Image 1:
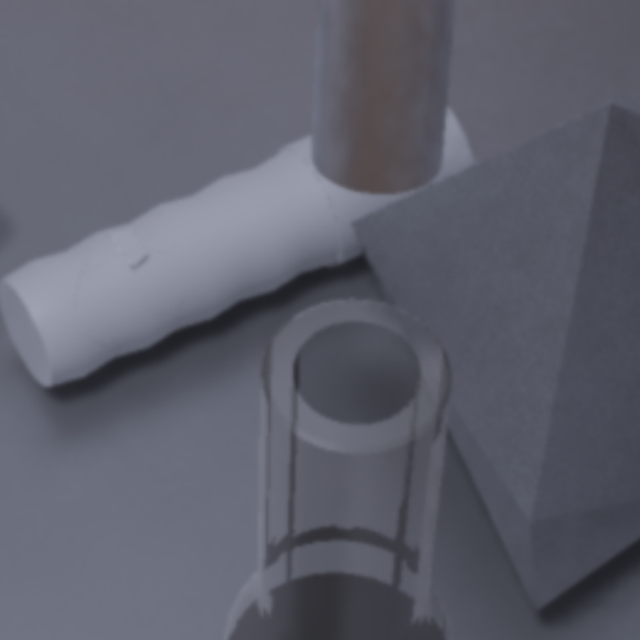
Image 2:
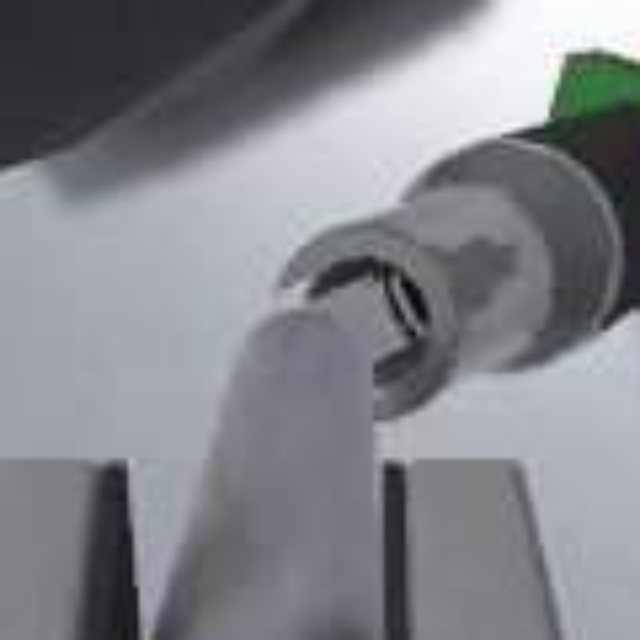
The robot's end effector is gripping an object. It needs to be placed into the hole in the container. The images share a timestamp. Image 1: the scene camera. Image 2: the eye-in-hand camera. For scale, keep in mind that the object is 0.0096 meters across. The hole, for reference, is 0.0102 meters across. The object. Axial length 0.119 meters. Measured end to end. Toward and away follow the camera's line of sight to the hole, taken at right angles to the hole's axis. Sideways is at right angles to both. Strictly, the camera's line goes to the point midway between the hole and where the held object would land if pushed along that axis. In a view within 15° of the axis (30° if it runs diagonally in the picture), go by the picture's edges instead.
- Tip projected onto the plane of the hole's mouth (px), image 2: x=396, y=332
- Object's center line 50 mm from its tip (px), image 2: x=279, y=556
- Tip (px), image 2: x=303, y=379
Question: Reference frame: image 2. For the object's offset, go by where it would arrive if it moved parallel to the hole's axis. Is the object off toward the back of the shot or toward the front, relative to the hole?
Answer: Toward the front
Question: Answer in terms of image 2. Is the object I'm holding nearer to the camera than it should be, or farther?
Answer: It's nearer than it should be.
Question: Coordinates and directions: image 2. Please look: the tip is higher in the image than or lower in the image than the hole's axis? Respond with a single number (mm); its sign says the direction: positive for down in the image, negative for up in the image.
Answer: 1.6
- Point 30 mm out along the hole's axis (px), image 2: x=233, y=387
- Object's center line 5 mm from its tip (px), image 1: x=380, y=98
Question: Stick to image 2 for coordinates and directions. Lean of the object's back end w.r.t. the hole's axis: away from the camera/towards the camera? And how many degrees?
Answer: Towards, 14°
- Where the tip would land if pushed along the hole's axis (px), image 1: x=363, y=347
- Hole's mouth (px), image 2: x=364, y=324
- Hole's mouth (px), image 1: x=356, y=372
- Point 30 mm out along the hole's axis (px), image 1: x=373, y=118
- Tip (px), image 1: x=376, y=157
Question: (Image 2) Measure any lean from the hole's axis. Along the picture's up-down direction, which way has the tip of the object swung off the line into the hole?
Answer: Upward
